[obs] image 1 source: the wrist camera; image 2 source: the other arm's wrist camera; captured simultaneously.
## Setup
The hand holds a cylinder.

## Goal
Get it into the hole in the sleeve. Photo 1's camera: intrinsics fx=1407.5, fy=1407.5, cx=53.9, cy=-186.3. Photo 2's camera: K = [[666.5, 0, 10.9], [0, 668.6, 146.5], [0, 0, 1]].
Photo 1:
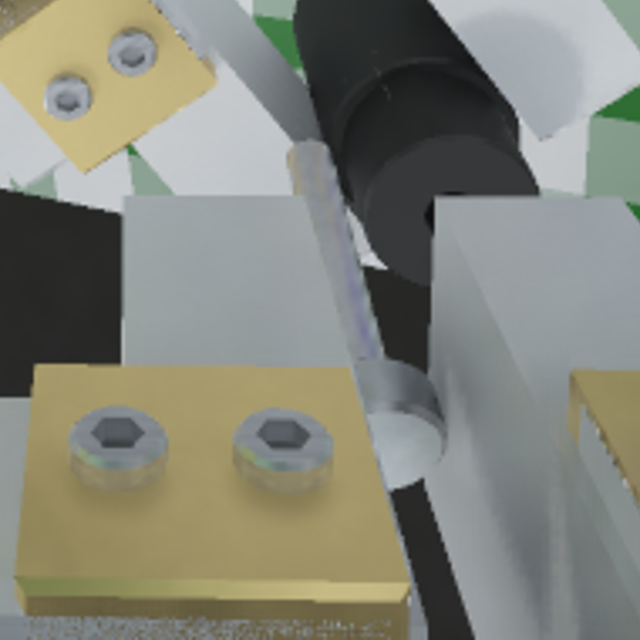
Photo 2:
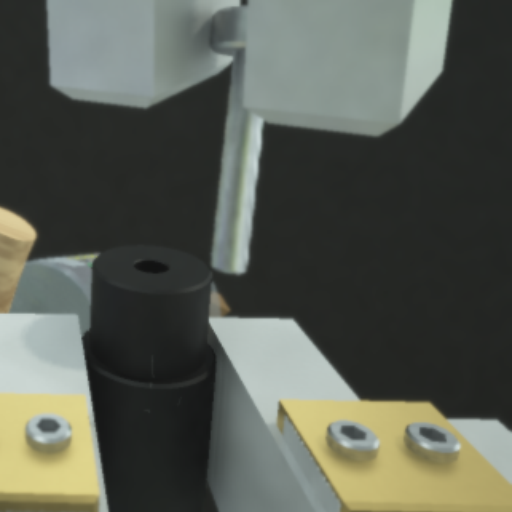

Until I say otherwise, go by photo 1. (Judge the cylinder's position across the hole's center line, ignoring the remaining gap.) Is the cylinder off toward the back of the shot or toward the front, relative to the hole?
Toward the front
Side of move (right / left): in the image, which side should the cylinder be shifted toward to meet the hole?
Right
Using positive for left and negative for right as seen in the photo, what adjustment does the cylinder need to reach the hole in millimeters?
-10.8 mm
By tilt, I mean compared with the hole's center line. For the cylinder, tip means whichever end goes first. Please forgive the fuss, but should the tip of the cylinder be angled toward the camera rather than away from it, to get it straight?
No
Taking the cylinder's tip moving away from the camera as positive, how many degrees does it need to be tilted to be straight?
13°
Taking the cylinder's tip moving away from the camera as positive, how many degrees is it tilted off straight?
-13°
